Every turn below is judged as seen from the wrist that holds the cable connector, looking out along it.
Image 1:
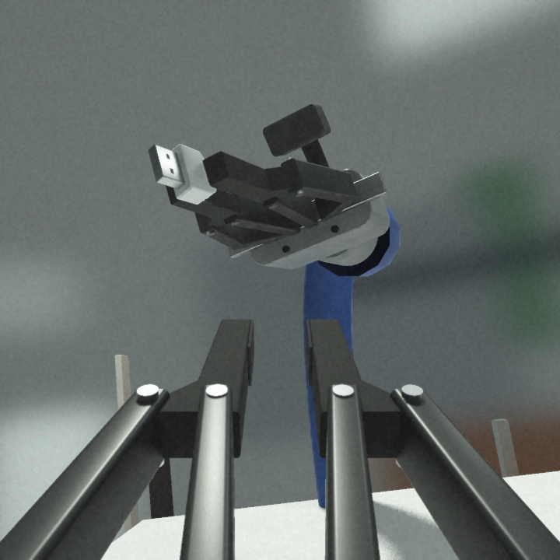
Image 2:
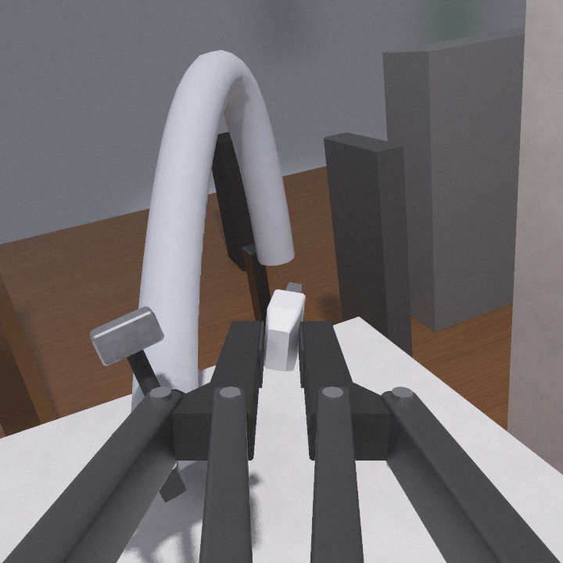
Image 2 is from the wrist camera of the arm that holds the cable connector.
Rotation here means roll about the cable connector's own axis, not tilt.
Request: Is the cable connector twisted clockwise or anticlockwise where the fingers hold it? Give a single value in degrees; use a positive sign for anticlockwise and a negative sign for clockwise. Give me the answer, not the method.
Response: -5
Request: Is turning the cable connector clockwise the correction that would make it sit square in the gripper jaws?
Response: no
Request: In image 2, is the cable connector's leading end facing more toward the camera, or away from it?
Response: away
